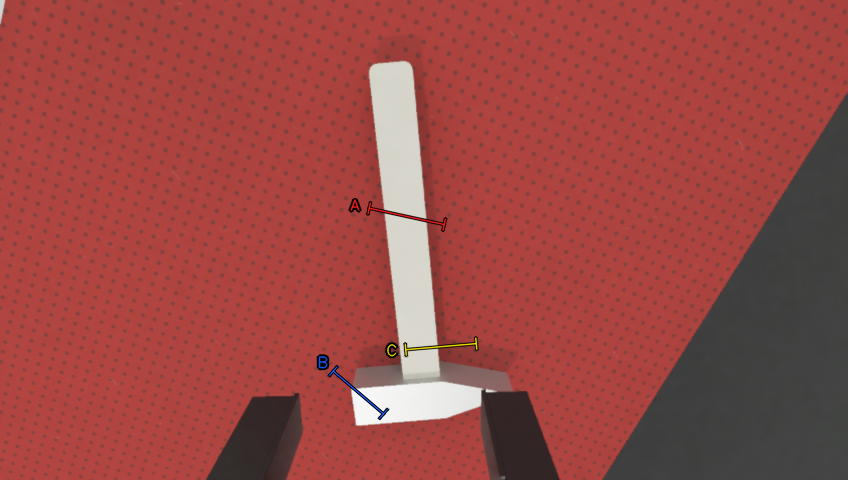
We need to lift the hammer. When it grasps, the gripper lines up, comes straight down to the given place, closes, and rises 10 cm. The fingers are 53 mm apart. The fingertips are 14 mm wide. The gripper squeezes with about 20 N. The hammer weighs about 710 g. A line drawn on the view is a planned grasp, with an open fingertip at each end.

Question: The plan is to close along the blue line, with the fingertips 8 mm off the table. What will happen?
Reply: It slips out as the fingers close.
